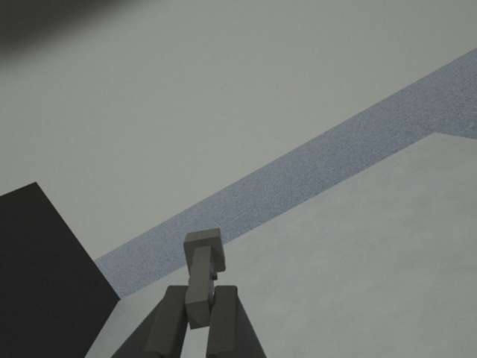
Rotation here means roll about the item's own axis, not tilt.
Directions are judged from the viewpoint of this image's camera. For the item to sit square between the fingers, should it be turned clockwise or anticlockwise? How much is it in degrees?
9° clockwise
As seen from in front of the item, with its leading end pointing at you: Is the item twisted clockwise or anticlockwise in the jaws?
clockwise
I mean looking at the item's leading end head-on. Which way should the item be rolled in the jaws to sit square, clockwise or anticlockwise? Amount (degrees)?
9° anticlockwise
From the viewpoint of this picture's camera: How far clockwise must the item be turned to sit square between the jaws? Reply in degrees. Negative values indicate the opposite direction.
9
